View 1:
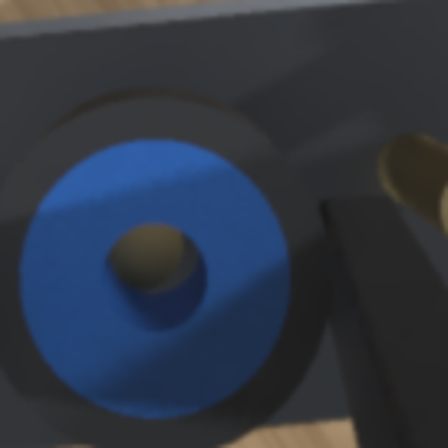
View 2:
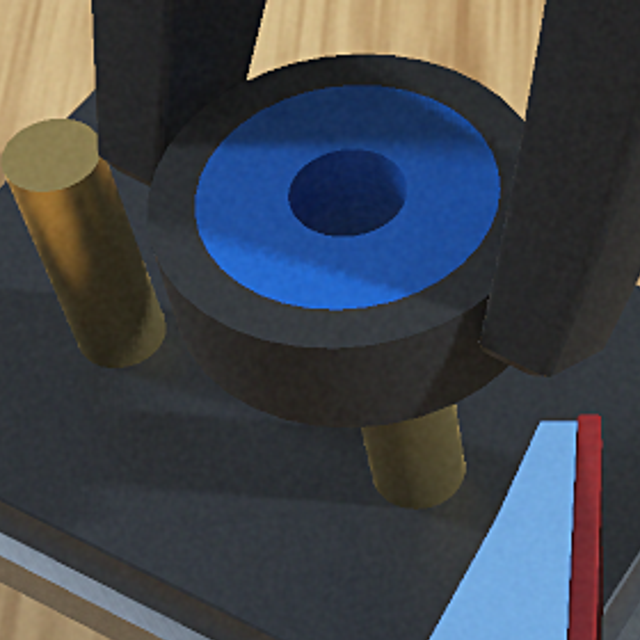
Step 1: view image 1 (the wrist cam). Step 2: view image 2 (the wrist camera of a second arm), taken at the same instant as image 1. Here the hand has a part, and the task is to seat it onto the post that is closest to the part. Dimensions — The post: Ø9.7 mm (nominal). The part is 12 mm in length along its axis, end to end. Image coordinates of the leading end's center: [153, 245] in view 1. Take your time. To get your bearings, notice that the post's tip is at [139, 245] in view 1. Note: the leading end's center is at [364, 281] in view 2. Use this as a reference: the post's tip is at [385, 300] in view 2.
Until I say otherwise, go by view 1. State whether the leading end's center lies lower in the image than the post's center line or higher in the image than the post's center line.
Higher
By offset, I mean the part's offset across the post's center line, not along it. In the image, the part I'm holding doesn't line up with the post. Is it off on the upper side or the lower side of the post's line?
upper
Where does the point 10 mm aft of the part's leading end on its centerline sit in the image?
[154, 272]
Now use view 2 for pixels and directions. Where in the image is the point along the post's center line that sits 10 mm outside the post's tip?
[370, 226]
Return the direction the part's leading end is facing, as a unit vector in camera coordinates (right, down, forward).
[0.00, 0.55, 0.84]
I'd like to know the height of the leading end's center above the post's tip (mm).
2.2 mm
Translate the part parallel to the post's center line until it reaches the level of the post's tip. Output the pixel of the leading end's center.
[368, 297]
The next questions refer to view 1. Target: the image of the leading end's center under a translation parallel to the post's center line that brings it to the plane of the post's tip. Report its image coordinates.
[153, 240]
